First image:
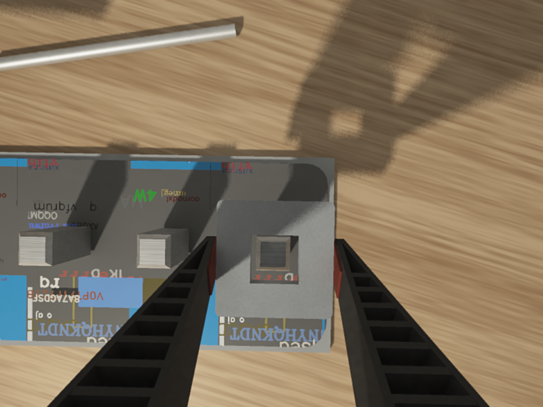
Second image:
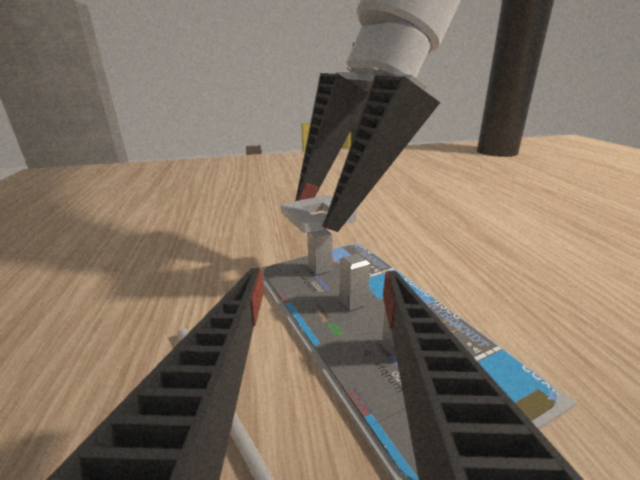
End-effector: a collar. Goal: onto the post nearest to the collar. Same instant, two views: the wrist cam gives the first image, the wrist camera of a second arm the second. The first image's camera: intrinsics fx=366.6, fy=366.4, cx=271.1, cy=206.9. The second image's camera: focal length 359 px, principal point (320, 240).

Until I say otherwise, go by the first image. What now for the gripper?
It's lined up and straight, so push it straight on.
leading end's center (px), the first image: (274, 256)
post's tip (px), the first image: (273, 254)
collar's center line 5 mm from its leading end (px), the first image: (274, 258)
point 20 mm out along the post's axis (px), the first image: (272, 262)
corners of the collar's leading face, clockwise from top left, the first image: (219, 199), (332, 201), (329, 313), (218, 311)
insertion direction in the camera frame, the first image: [0.01, -0.02, 1.00]
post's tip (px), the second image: (319, 230)
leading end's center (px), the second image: (317, 216)
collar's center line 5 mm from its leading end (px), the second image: (317, 210)
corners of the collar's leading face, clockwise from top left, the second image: (280, 212), (329, 202), (358, 221), (303, 233)
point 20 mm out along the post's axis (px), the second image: (319, 207)
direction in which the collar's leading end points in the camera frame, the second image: [0.02, 0.89, 0.45]
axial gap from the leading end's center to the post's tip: 12 mm
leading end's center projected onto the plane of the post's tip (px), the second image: (318, 229)
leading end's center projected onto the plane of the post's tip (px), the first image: (274, 252)
